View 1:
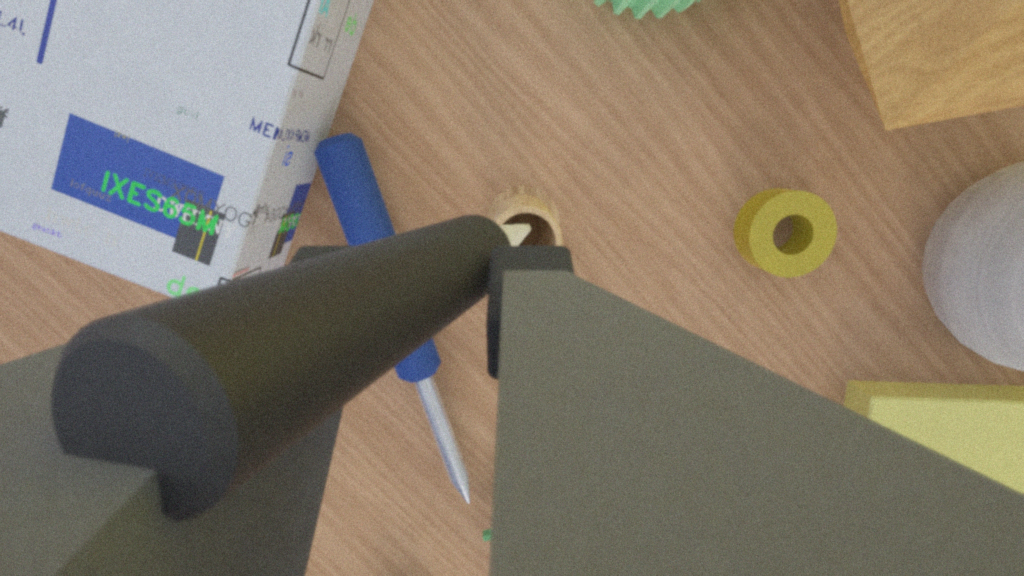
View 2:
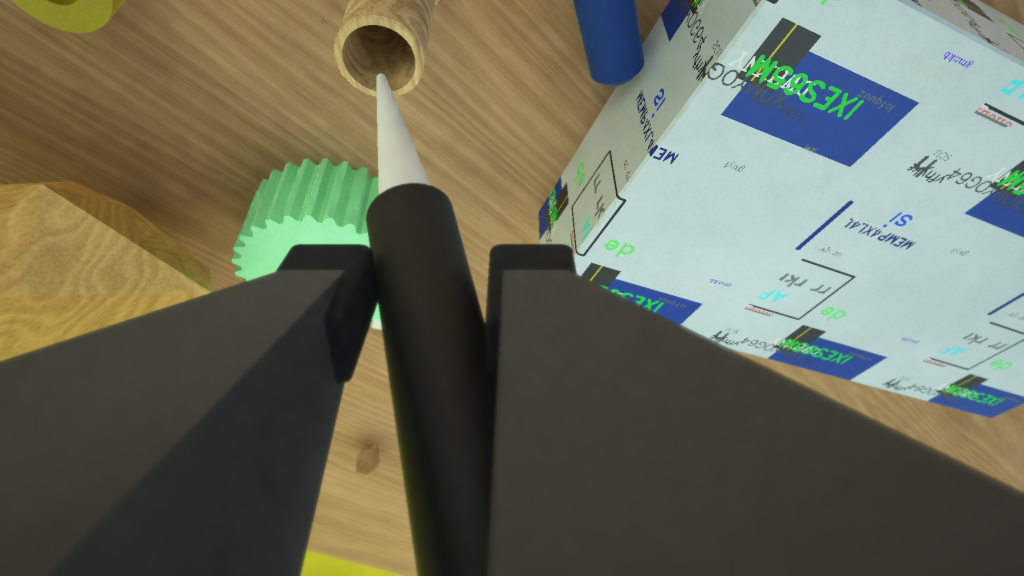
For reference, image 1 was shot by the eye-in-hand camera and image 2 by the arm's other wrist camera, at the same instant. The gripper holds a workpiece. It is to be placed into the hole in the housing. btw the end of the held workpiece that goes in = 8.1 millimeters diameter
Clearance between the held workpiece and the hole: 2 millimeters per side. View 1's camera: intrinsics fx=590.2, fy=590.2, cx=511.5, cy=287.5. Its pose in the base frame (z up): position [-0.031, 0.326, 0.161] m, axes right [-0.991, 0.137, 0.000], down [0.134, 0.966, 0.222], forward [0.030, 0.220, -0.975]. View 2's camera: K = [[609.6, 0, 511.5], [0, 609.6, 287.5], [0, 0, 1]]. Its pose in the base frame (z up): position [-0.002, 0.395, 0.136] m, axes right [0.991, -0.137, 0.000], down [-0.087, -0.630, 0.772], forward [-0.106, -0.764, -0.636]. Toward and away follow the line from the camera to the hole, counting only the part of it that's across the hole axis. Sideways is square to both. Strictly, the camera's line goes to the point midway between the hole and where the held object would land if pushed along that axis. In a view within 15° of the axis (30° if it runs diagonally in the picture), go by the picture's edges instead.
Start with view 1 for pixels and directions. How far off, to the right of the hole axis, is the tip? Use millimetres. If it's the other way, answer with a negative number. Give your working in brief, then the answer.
Tip at (526, 228), hole at (526, 242)
Gap along the axis ≈ 0.6 mm
Pushed straight in, it lands at (526, 227)
Its miss has a component of 0.4 px right
Scale that way ≈ 4.94 px/mm
Offset = 0.4 / 4.94 = 0.1 mm
Answer: +0.1

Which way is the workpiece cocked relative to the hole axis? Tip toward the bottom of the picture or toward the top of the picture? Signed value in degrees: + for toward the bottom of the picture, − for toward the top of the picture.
0

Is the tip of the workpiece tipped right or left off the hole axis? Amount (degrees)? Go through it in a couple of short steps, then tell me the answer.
Tip at (526, 228)
50 mm back along its center line: (434, 274)
If it were straight, that would be at (536, 280)
The difference has a component of 102.8 px left
At about 8.38 px/mm, that's 102.8 / 8.38 = 12.3 mm
Its rear end leans asin(12.3 / 50) = 14° that way, so its tip points right
Answer: 14° right

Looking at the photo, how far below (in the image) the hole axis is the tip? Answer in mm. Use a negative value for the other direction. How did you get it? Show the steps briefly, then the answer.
Tip at (526, 228), hole at (526, 242)
Gap along the axis ≈ 0.6 mm
Pushed straight in, it lands at (526, 227)
Its miss has a component of 14.5 px toward the top of the picture
Scale that way ≈ 4.92 px/mm
Offset = 14.5 / 4.92 = 2.9 mm
Answer: -2.9
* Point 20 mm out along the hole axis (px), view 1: (528, 259)
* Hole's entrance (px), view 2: (379, 60)
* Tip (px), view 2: (381, 77)
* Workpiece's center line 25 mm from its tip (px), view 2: (400, 171)
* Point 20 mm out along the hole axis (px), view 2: (360, 132)
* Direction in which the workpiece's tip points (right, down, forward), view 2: [-0.25, -0.75, 0.61]
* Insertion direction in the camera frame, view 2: [0.00, -0.77, 0.64]
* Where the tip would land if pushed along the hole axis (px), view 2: (381, 75)

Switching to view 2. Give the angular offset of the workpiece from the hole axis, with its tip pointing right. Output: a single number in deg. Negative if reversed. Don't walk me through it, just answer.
-13

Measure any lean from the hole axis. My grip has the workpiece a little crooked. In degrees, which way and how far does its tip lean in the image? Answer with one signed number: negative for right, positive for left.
13°
